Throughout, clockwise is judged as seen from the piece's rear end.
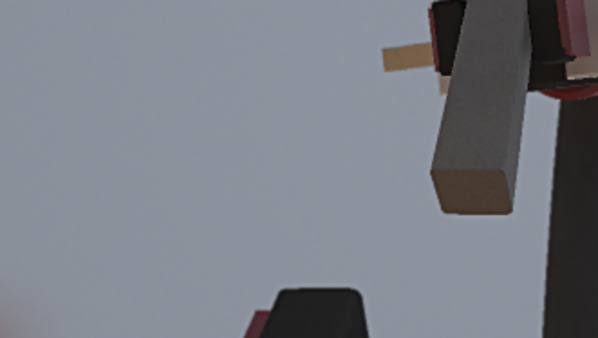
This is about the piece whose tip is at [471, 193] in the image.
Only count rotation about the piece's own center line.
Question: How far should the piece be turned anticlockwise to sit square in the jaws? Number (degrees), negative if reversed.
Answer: -8.7
